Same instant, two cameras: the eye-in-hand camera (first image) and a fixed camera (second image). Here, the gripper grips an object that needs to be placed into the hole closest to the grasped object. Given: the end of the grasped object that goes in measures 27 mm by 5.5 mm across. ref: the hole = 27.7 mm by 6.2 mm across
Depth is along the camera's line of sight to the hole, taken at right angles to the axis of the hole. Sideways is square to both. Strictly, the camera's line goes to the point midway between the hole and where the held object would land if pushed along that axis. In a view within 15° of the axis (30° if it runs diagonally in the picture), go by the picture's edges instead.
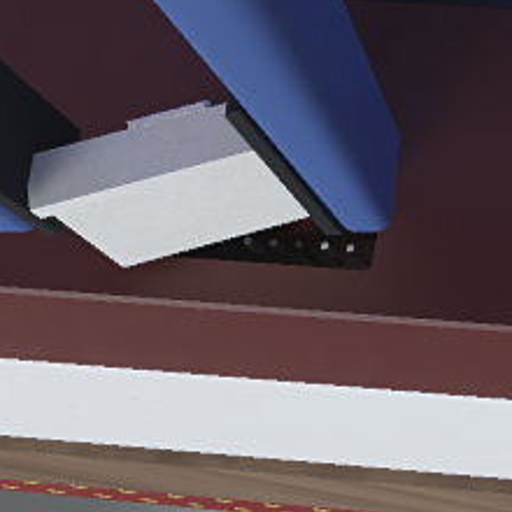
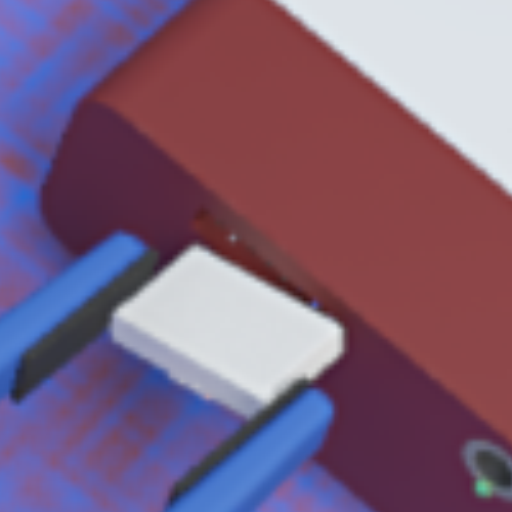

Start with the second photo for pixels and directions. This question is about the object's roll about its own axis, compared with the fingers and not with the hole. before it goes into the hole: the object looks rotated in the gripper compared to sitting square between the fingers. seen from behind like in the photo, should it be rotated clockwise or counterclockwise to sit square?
clockwise

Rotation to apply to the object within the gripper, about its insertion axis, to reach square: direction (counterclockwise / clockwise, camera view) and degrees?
clockwise, 17°

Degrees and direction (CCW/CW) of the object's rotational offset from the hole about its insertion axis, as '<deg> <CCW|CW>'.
22 CCW

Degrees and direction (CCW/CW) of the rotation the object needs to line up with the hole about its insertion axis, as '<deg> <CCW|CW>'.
22 CW

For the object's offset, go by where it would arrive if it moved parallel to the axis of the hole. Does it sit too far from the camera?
Yes.

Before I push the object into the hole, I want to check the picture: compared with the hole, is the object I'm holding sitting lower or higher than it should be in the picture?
lower

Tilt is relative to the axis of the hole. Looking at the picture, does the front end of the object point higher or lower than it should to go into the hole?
lower

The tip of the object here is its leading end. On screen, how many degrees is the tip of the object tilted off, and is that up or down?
2°, down
